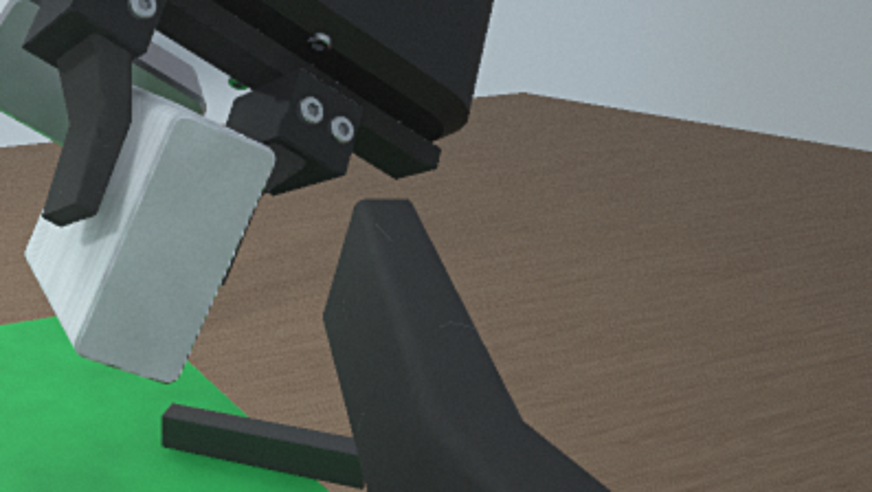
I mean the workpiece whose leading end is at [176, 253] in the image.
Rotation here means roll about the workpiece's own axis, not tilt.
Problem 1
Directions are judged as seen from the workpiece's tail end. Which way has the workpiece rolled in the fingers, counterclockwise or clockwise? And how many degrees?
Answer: Clockwise, 8 degrees

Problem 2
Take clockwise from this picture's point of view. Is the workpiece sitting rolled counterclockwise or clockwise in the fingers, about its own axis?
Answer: Counterclockwise

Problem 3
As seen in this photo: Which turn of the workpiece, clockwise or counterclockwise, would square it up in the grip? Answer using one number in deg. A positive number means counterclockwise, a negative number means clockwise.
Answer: -8
